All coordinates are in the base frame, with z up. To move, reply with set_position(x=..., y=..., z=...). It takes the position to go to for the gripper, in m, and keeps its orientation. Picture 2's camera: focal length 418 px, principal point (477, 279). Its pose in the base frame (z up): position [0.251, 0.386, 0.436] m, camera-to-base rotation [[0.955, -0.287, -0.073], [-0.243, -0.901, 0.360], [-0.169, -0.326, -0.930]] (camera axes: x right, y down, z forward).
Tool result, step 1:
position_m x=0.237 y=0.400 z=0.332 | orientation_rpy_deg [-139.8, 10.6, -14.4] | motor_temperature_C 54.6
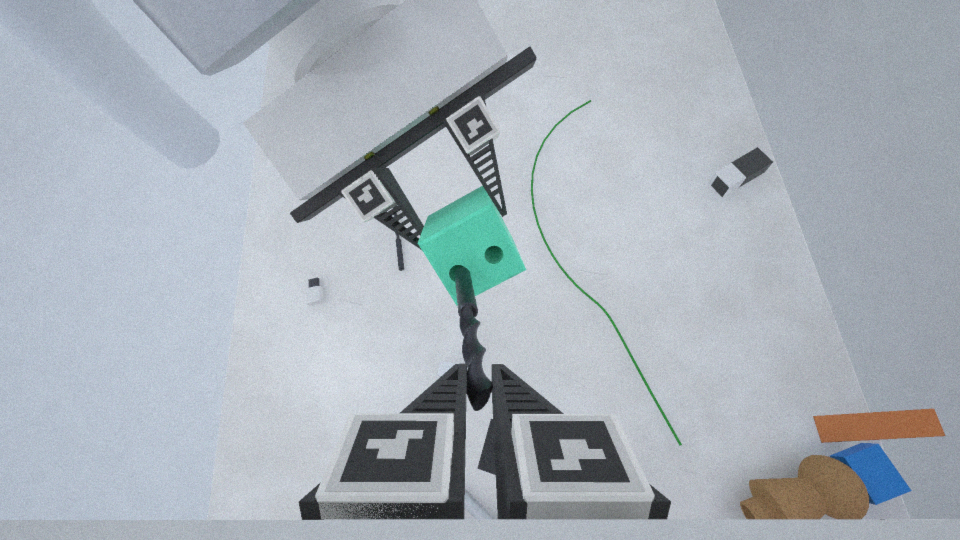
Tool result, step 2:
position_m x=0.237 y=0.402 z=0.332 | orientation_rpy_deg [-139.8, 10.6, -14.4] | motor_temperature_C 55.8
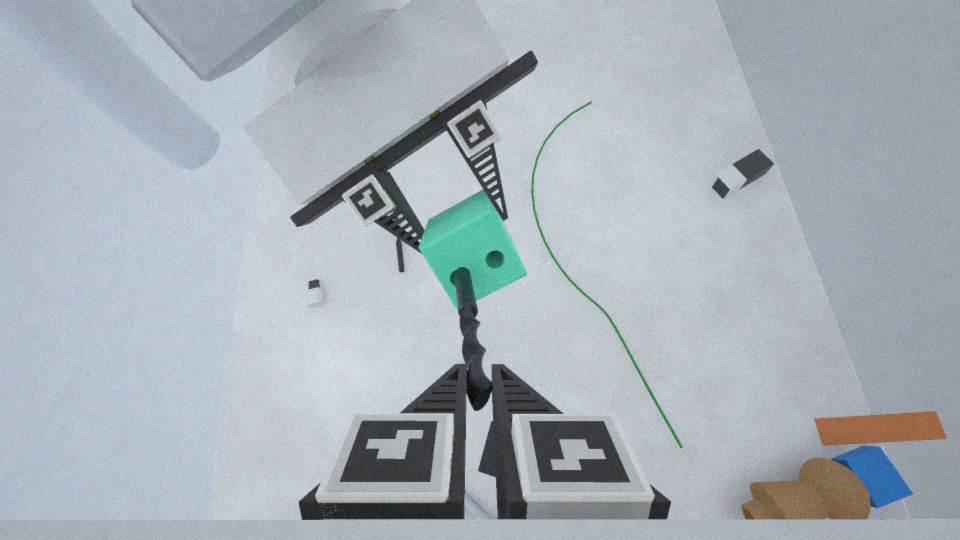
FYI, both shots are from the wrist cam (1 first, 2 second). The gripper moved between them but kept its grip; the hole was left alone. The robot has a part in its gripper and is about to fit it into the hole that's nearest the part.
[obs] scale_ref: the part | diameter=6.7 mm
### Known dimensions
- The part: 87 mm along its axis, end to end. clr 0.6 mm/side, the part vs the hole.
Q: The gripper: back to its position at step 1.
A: set_position(x=0.237, y=0.400, z=0.332)

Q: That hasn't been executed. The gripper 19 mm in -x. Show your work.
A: Now at x=0.237 y=0.402 z=0.332
Move by x=-0.019 y=0.000 z=0.000
x: 0.237 - 0.019 = 0.218
y: 0.402 + 0.000 = 0.402
z: 0.332 + 0.000 = 0.332
Answer: set_position(x=0.218, y=0.402, z=0.332)
